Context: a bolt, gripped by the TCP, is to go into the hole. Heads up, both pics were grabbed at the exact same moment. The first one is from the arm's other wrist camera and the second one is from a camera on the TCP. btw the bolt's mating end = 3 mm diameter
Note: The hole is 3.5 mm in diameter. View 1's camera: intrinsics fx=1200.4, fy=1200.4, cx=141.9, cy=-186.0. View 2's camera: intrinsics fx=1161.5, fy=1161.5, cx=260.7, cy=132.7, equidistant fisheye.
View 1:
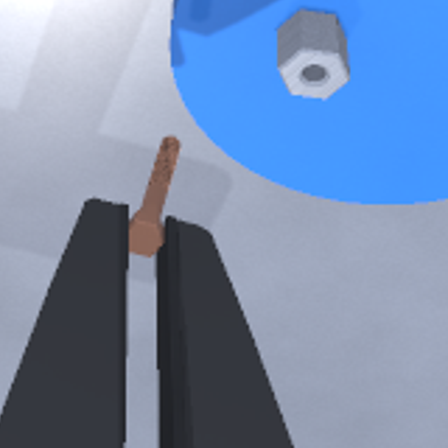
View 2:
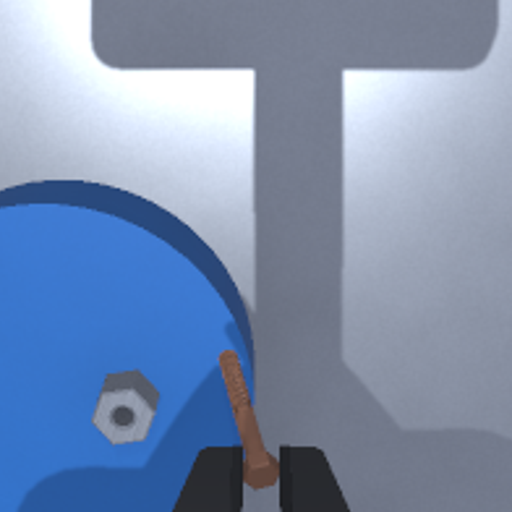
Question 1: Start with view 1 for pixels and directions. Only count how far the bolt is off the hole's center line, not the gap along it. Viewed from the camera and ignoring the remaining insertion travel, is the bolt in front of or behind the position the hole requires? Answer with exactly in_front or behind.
behind
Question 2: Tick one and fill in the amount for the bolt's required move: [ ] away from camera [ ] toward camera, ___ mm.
Toward camera, 7.1 mm
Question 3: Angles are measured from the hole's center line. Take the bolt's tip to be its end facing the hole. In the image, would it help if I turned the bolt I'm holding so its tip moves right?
No
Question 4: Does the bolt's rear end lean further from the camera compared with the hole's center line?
no
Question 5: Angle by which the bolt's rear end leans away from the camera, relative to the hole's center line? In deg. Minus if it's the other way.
-21
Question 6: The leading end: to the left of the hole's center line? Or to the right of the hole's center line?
left
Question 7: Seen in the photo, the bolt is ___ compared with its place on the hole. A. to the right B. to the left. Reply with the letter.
B
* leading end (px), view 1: [171, 144]
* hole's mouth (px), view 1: [314, 76]
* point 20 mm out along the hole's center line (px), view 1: [321, 183]
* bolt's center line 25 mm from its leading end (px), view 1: [143, 234]
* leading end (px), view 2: [227, 356]
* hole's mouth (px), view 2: [122, 417]
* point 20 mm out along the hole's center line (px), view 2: [108, 472]
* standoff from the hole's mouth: 0.0074 m
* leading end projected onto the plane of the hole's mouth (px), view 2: [228, 340]
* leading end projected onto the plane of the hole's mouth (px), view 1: [173, 107]
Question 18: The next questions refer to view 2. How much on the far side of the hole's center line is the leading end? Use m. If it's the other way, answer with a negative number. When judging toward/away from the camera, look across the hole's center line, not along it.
-0.0166
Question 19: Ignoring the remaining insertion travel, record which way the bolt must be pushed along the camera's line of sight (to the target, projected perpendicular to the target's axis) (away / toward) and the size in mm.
Away, 16.6 mm
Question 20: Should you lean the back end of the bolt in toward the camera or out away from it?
toward
